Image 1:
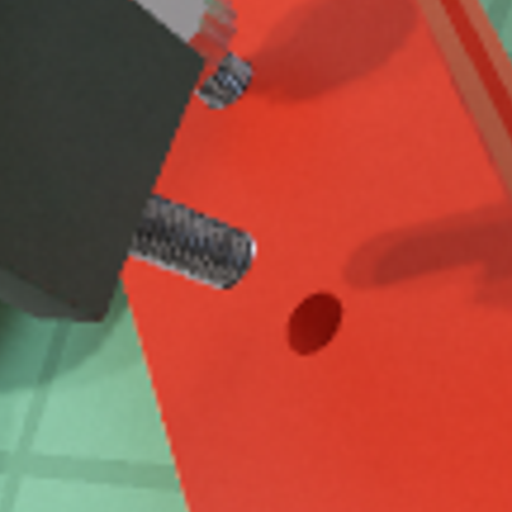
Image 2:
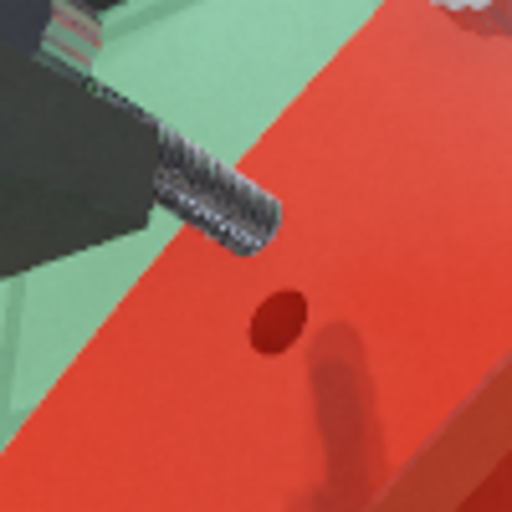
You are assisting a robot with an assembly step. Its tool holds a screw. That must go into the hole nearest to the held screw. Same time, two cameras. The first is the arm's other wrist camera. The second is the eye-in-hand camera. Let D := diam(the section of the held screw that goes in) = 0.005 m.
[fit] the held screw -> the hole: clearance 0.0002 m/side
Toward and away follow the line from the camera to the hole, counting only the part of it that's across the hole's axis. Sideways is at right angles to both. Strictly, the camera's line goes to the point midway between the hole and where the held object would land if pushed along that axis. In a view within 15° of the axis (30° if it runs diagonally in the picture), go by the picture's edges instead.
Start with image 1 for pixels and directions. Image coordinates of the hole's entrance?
[313, 323]

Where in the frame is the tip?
[234, 261]

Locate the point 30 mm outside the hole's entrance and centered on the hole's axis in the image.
[33, 156]

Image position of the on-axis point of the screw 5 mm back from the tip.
[185, 241]

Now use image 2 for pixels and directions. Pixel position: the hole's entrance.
[278, 322]

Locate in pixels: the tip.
[259, 228]

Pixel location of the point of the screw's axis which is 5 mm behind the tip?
[209, 196]

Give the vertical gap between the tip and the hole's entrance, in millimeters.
6.1

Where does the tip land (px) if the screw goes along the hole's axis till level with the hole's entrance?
[311, 261]

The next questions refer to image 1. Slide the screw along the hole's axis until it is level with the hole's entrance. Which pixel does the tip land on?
[283, 291]

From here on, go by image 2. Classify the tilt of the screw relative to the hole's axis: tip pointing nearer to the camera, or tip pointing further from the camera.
nearer

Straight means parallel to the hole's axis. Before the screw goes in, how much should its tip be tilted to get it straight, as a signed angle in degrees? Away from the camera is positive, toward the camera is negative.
+8°

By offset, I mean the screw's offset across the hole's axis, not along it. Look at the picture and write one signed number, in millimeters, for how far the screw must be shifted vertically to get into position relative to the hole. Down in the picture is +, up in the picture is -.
+5.0 mm

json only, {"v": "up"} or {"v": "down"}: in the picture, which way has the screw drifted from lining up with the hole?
{"v": "up"}

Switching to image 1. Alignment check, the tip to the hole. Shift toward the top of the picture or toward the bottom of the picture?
down

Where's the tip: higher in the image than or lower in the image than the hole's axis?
higher
